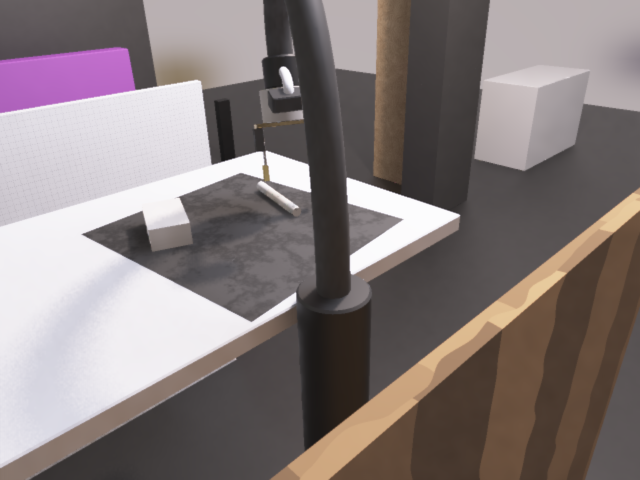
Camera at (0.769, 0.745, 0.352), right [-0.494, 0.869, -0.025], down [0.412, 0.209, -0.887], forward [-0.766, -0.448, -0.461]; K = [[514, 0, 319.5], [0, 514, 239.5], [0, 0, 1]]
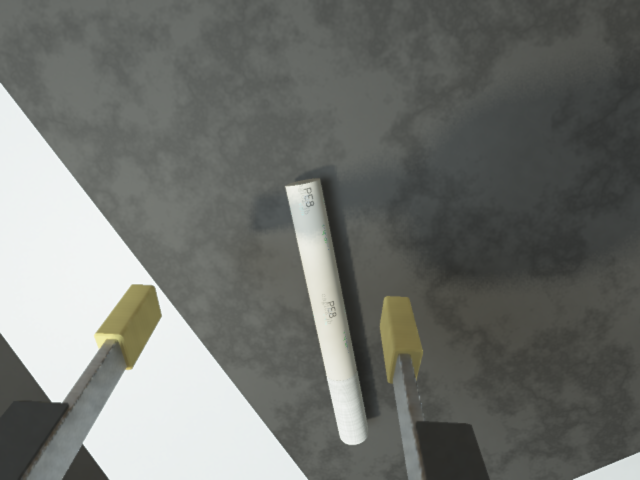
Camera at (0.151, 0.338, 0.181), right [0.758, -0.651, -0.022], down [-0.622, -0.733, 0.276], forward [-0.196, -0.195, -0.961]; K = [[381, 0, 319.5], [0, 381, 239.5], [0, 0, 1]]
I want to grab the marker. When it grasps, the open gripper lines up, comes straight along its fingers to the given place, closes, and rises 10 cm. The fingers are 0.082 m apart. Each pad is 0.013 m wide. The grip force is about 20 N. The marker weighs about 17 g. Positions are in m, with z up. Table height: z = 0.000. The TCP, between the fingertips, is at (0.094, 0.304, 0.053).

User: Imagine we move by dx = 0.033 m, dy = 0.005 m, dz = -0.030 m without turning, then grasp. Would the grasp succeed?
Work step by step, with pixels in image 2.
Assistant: Open fingertips: (233, 218) and (426, 227)
Their height above the table: 0.023 m
Way in: clear.
Between the pads: nothing. They close 0.006 m short of it.
Answer: No.
